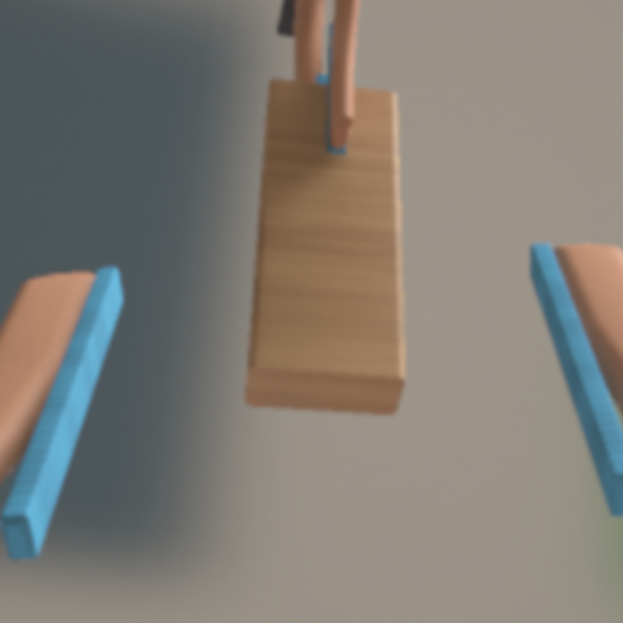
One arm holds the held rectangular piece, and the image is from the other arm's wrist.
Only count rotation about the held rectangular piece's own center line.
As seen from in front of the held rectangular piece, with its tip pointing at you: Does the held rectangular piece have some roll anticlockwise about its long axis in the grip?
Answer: Yes
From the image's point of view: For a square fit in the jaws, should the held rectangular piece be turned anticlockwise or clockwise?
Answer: Clockwise
